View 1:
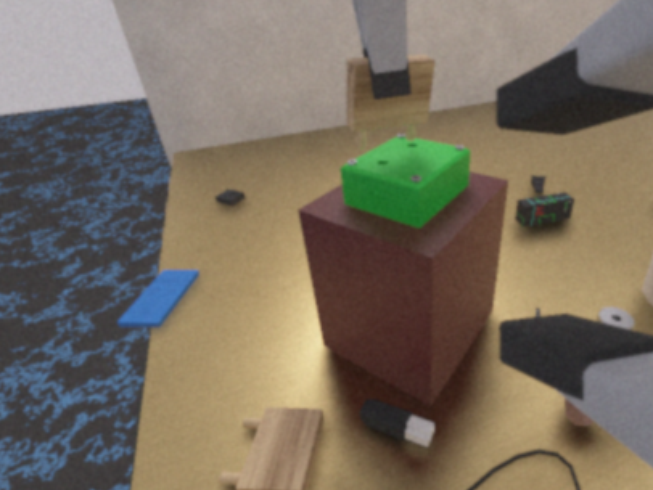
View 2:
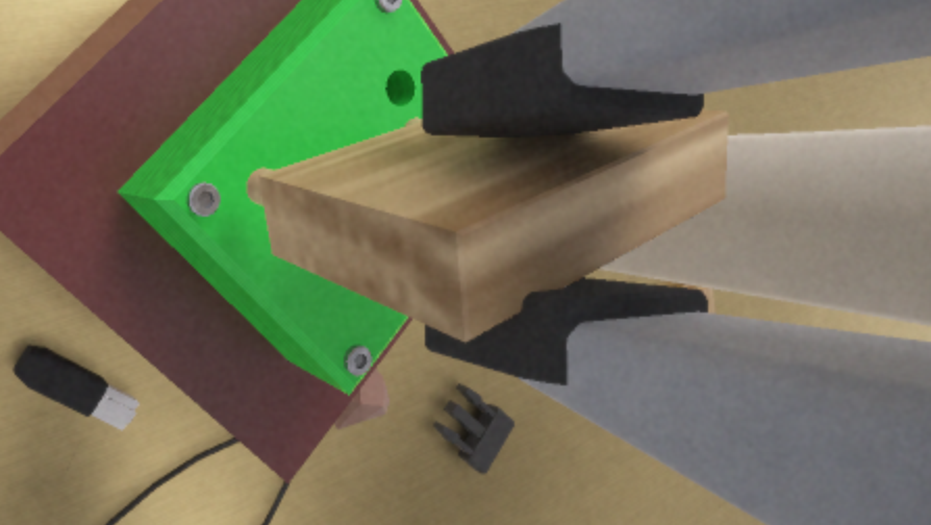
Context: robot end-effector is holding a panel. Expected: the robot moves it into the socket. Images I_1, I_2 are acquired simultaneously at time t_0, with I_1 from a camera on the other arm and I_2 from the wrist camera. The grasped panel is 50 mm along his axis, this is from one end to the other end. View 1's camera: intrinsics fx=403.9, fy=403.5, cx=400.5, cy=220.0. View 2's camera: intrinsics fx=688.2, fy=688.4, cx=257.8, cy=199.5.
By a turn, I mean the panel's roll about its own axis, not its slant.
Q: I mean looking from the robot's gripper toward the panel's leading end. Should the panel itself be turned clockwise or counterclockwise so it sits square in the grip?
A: clockwise
